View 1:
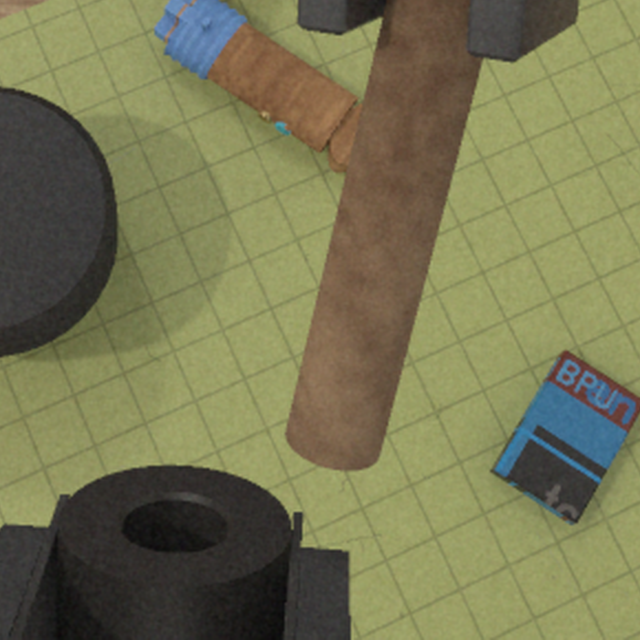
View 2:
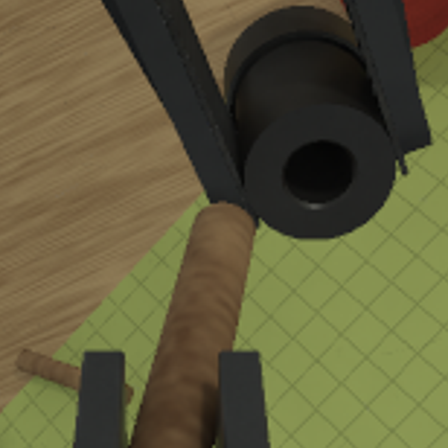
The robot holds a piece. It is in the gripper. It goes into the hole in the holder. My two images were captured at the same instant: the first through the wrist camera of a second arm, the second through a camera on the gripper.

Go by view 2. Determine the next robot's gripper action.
Tilt the piece's tail end 9° right, pivoting on its leading end. Shift the piece 14.7 mm right. Then guide it straight in.
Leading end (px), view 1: x=332, y=443
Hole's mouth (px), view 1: x=175, y=521
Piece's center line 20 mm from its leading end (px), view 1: x=381, y=247
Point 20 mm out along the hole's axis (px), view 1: x=182, y=327
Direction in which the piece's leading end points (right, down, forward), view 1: [-0.19, 0.92, 0.33]
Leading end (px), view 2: x=223, y=230
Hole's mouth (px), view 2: x=319, y=175
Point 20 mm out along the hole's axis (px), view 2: x=337, y=247
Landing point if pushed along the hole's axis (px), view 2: x=220, y=192
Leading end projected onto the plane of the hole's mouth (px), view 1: x=325, y=550
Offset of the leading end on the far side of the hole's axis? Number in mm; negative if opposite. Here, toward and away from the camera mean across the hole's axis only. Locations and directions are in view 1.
-3.6
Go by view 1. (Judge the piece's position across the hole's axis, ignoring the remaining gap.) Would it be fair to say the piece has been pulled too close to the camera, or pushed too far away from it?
pulled
